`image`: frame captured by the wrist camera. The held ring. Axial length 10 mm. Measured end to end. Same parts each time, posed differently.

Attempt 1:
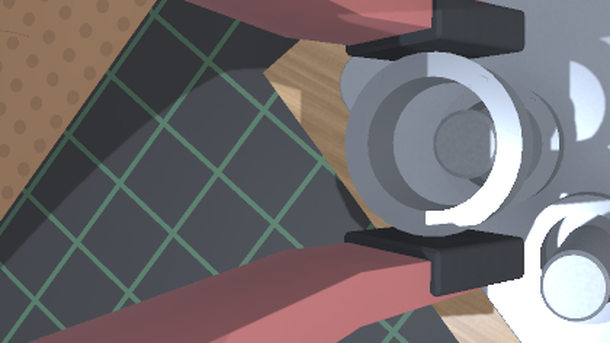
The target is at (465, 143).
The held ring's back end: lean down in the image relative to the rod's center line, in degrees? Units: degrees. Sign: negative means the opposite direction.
0

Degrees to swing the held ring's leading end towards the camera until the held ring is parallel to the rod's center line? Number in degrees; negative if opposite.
0

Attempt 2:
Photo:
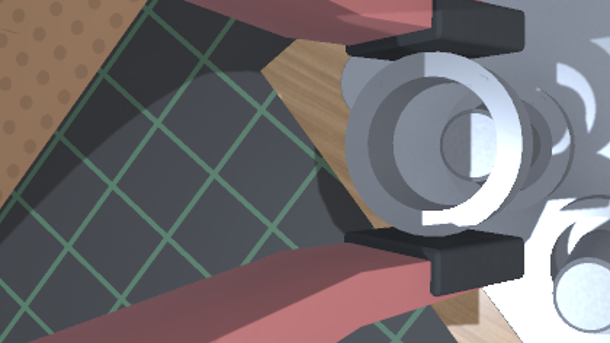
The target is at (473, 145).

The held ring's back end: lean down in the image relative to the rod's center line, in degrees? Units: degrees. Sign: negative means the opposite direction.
0

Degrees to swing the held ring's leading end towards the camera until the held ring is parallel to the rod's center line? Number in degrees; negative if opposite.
0

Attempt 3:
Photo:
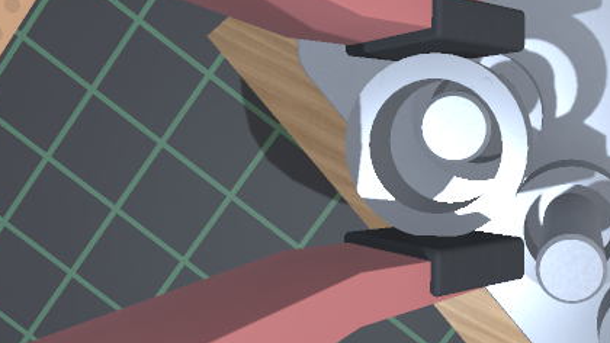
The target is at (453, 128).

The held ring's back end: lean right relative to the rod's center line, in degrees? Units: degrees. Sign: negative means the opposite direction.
-2

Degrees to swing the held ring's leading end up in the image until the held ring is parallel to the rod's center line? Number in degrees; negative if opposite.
3

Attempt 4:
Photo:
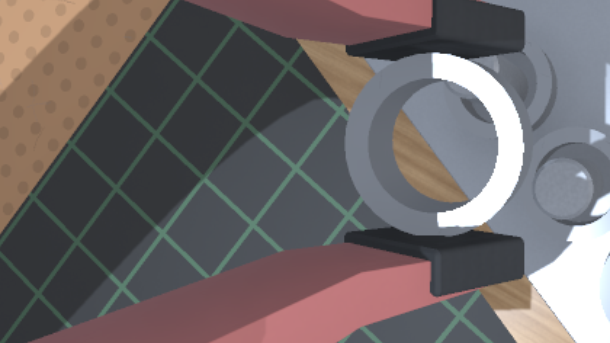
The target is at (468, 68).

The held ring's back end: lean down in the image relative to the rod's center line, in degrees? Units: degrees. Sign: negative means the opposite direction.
5

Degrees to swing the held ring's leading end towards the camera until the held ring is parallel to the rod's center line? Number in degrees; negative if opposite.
3

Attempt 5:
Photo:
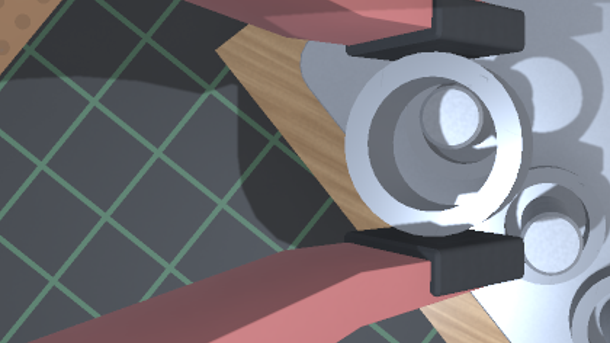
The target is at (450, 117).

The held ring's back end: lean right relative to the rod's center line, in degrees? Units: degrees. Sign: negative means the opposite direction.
-10

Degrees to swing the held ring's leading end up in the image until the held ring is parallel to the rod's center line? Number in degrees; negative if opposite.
1

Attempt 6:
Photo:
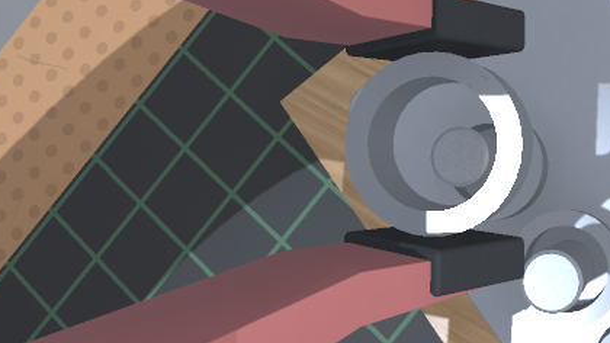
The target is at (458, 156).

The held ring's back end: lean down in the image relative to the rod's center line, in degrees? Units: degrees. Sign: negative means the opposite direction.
5

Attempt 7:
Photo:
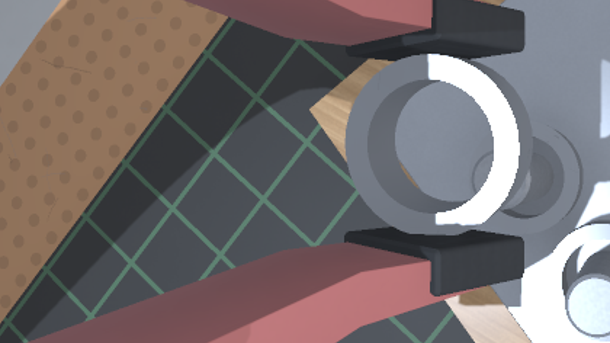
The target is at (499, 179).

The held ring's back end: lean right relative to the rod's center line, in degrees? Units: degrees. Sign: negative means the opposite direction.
-2

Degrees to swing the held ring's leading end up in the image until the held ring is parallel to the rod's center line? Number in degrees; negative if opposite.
-7

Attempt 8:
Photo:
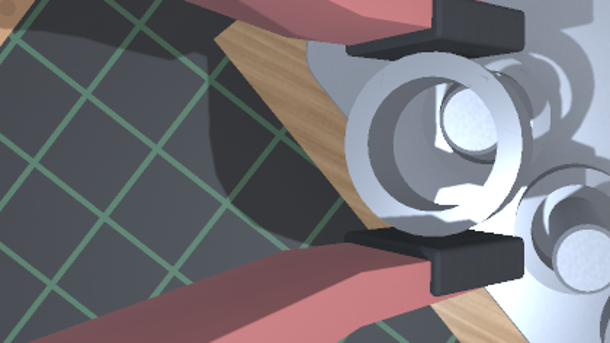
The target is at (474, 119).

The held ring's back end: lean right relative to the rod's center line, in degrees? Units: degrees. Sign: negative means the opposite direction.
-9

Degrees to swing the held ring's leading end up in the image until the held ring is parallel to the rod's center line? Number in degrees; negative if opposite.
3
